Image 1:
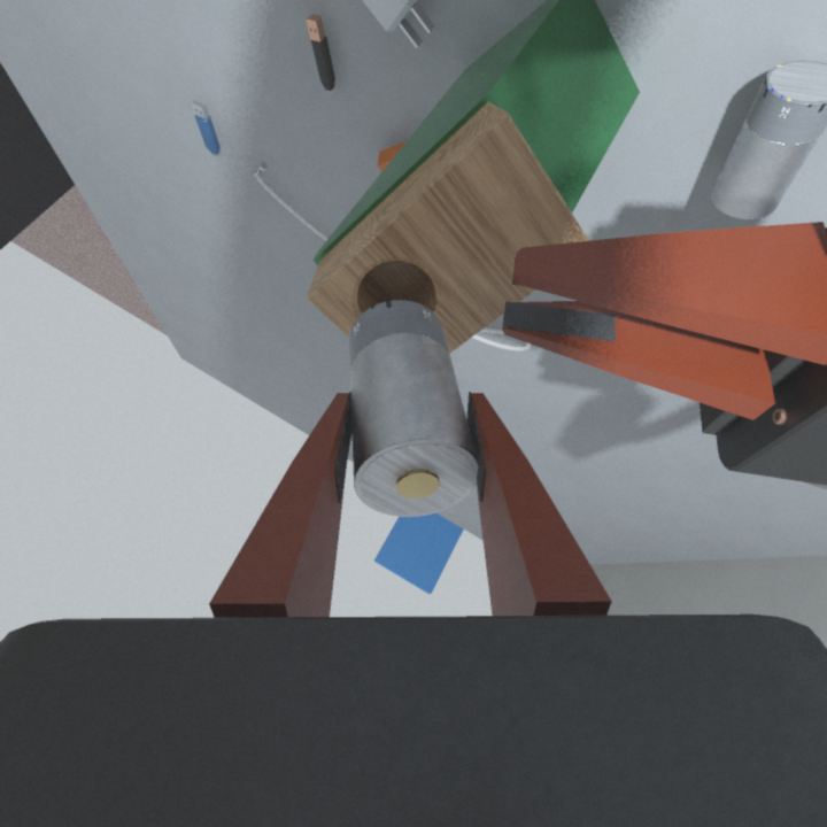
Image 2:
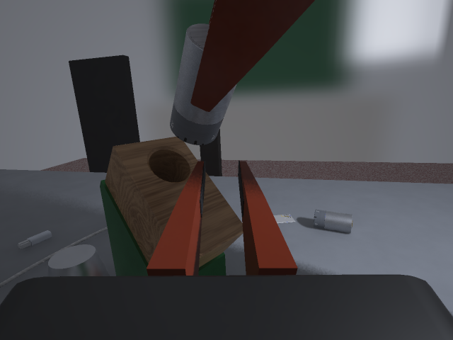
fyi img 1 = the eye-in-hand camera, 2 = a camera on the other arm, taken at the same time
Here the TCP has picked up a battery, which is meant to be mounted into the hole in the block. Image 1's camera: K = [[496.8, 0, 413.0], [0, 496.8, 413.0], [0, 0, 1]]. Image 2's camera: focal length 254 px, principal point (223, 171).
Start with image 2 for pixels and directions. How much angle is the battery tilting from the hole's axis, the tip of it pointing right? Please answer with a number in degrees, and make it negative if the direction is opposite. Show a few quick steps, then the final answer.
Tip at (194, 127)
10 mm back along its center line: (197, 116)
If it were straight, that would be at (199, 116)
The difference has a component of 2.2 px left
At about 1.55 px/mm, that's 2.2 / 1.55 = 1.4 mm
Its back end leans asin(1.4 / 10) = 8° that way, so its tip points right
Answer: 8
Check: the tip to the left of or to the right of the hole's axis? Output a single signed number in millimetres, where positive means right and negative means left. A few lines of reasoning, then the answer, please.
Tip at (194, 127), hole at (171, 163)
Gap along the axis ≈ 40.6 mm
Pushed straight in, it lands at (175, 165)
Its miss has a component of 4.5 px right
Scale that way ≈ 1.29 px/mm
Offset = 4.5 / 1.29 = 3.5 mm
Answer: 3.5
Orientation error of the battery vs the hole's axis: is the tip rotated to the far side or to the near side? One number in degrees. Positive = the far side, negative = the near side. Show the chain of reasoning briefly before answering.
If it were straight, the battery would be seen about 54° from end-on
It's seen about 49° from end-on
Its back end leans 54 - 49 = 5° to the near side, so its tip points to the far side
Answer: 5
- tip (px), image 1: (396, 340)
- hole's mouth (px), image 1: (397, 301)
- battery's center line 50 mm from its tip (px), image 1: (412, 450)
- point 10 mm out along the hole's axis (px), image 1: (397, 312)
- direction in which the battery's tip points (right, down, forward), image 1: [-0.11, -0.71, 0.70]
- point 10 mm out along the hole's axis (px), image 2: (175, 155)
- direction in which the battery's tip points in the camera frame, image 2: [-0.29, 0.60, 0.75]
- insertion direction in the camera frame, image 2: [-0.44, 0.62, 0.65]
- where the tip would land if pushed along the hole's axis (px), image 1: (396, 293)
